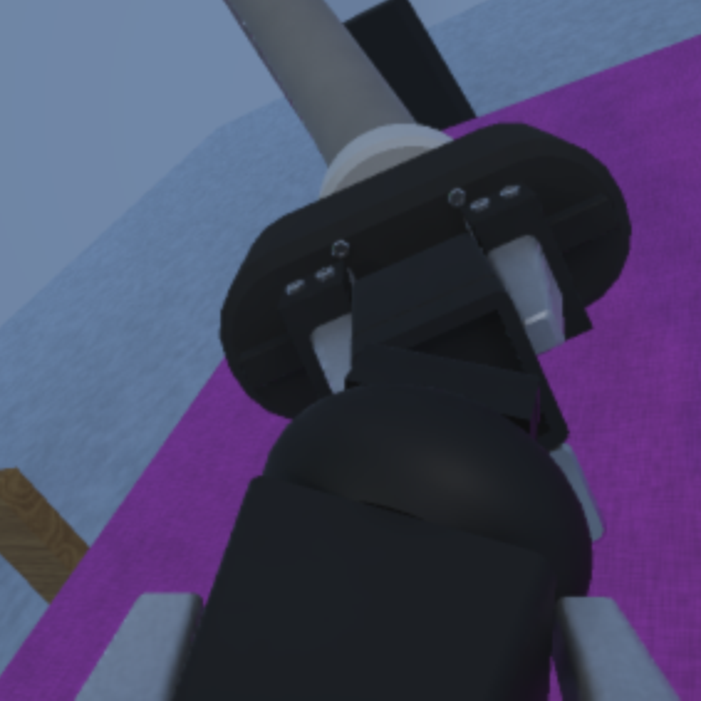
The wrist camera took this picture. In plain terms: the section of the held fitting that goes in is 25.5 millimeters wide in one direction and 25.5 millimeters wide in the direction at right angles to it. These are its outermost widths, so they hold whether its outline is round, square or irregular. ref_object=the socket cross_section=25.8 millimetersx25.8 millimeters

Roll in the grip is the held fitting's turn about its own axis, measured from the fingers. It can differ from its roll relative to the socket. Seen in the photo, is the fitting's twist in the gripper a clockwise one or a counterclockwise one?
It's a counterclockwise twist.
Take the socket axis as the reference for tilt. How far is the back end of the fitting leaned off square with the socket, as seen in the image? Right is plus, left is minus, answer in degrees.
-24°
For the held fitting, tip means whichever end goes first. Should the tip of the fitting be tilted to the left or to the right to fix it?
The tip should be tilted to the left.
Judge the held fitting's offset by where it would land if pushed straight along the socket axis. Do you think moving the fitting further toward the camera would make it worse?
Yes
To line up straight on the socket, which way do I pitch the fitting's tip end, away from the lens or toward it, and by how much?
Away from the lens, 4°
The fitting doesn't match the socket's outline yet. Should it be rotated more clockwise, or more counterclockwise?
It should be rotated more counterclockwise.
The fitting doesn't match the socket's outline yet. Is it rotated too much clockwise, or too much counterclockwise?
It's rotated too much clockwise.
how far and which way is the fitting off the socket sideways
2.9 mm left
